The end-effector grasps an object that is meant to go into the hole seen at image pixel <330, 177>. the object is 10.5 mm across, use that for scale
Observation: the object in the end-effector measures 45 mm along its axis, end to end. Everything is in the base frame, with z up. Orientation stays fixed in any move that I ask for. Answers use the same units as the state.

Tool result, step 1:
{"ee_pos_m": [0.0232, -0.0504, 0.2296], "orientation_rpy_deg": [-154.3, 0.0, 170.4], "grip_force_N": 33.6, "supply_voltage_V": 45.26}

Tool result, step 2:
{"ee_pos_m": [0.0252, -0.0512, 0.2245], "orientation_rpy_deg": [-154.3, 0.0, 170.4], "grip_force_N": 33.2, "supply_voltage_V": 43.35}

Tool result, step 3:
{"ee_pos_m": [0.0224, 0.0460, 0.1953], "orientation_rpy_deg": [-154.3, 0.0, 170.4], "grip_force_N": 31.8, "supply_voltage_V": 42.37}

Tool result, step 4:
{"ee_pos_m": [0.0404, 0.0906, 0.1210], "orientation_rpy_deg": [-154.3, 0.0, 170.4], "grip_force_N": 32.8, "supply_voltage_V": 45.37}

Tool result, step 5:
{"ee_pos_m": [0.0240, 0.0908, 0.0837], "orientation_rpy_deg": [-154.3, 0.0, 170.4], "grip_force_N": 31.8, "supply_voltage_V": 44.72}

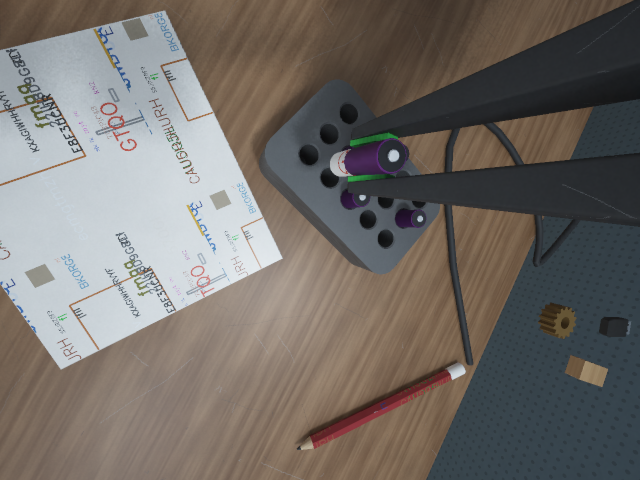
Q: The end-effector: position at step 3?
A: [0.0224, 0.0460, 0.1953]
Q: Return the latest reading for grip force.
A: 31.8 N
